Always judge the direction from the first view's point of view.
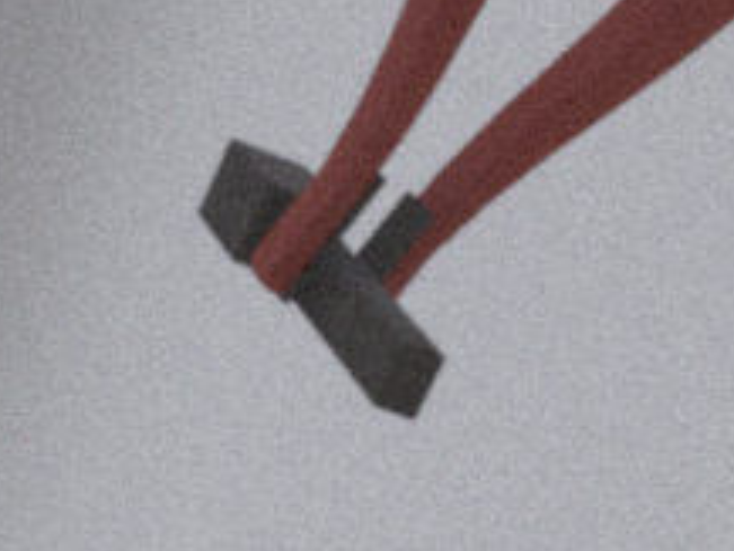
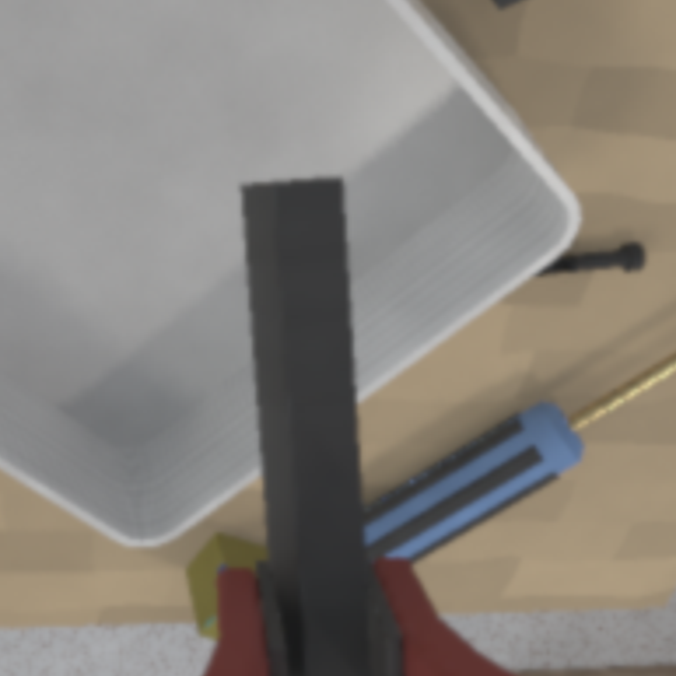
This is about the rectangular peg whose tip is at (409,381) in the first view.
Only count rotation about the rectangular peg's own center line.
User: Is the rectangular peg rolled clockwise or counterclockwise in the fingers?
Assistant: counterclockwise
